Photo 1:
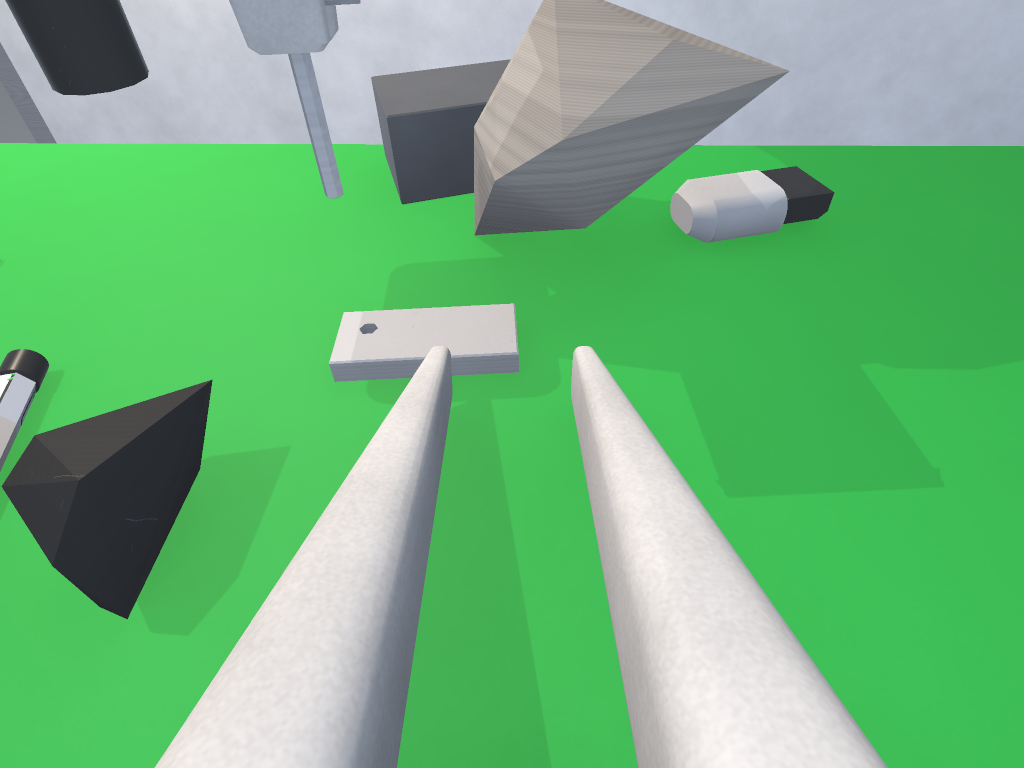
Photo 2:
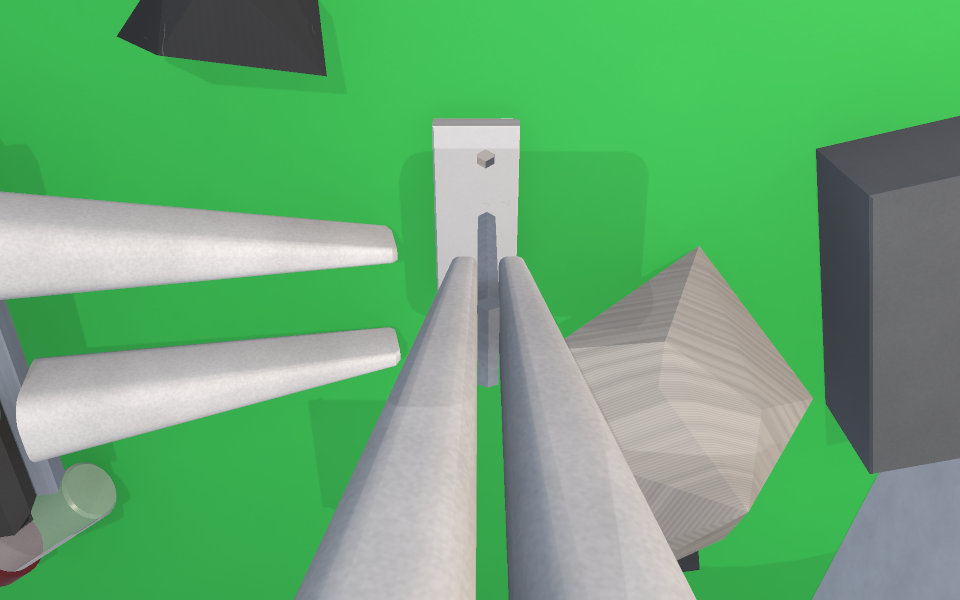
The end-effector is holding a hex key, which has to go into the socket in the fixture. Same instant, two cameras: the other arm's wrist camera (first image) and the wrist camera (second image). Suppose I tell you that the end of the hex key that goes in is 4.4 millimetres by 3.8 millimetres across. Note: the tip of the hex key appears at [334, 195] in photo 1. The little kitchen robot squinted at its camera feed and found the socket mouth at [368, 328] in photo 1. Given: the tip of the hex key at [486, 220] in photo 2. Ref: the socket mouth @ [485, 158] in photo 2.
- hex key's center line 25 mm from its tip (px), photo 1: [305, 77]
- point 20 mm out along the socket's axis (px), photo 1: [352, 266]
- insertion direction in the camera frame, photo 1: [0.04, 0.73, 0.68]
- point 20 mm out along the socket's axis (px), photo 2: [486, 187]
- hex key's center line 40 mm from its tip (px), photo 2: [488, 316]
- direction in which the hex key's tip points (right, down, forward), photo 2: [0.00, -0.50, 0.87]
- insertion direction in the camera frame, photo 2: [0.00, -0.50, 0.87]
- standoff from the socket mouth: 38.9 mm
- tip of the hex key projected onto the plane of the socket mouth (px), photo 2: [485, 158]
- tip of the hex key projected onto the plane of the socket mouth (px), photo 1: [368, 328]
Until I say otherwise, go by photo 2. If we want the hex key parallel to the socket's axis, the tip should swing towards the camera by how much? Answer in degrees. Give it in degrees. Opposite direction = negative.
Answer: 0
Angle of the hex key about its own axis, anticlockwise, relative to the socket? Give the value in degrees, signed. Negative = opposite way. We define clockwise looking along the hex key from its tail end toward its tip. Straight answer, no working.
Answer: 0
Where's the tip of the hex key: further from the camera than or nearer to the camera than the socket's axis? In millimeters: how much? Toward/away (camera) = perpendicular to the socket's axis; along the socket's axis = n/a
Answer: 0.0 mm
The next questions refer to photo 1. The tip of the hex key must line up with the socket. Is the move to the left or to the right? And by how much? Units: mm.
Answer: 0.0 mm
